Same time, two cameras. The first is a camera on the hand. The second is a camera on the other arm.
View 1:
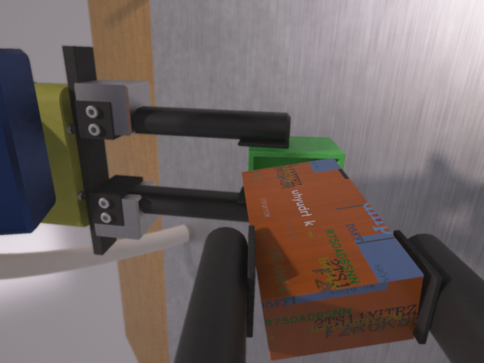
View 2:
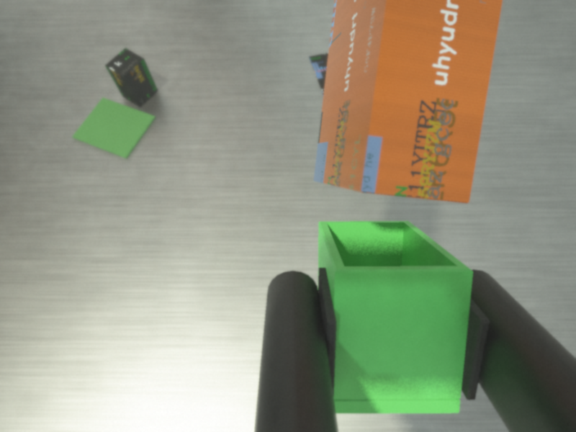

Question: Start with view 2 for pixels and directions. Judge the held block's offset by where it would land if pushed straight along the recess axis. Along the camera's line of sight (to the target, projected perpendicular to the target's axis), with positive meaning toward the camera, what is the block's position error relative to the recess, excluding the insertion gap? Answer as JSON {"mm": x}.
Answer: {"mm": 4.1}

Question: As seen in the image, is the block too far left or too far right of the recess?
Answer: Too far left

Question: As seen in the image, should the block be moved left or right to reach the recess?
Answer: Right

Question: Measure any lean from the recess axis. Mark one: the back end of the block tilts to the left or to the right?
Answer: right

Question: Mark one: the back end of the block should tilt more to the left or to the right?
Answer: left

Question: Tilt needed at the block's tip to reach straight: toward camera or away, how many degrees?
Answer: Away, 7°
